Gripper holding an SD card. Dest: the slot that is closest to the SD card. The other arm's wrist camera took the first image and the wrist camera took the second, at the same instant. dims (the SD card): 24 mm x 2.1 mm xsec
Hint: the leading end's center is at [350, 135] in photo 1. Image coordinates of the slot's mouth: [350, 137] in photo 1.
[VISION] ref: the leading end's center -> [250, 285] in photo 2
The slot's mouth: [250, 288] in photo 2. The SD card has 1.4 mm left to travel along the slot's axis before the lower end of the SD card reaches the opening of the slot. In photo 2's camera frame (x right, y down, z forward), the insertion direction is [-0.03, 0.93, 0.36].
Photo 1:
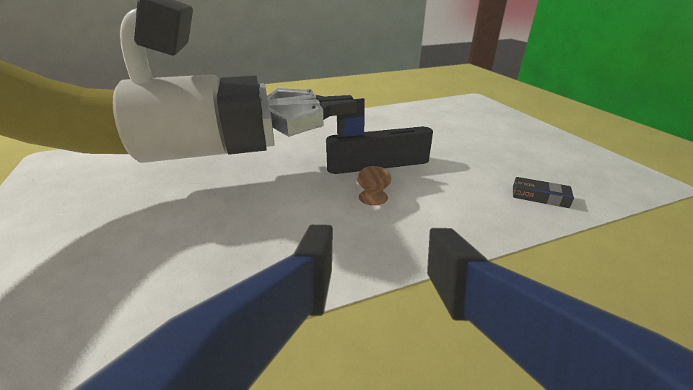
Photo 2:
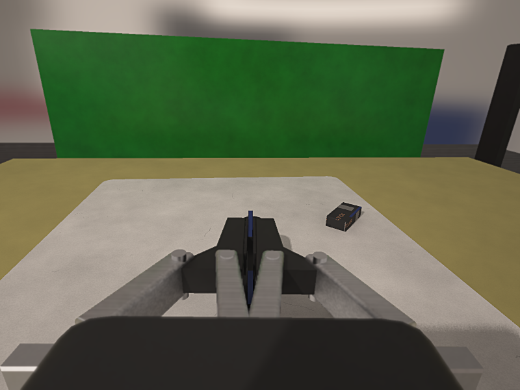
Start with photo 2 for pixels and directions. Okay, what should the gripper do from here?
It's lined up and straight, so push it straight in.
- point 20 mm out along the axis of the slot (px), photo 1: [351, 115]
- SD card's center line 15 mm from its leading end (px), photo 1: [350, 119]
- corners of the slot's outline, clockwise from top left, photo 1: [336, 137], [364, 135], [365, 136], [337, 139]
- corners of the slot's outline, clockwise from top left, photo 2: [248, 271], [254, 272], [253, 307], [246, 307]
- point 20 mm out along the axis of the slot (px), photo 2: [251, 250]
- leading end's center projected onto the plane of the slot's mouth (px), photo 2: [250, 288]
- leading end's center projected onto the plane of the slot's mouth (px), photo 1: [350, 137]
